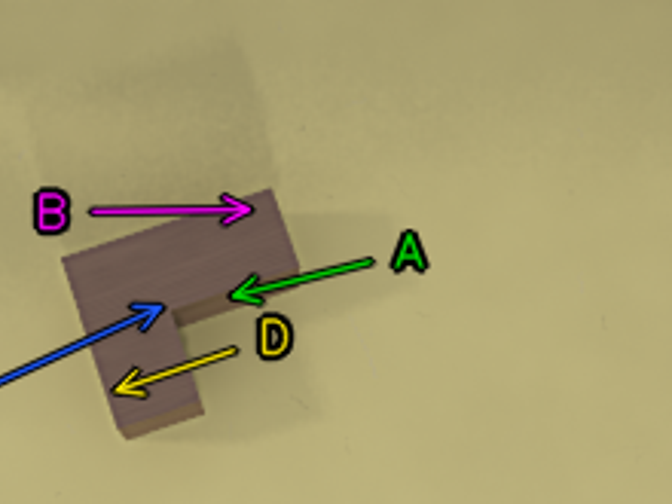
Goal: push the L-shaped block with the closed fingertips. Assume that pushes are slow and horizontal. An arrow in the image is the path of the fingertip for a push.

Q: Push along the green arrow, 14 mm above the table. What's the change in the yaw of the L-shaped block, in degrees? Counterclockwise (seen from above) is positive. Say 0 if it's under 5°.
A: 0
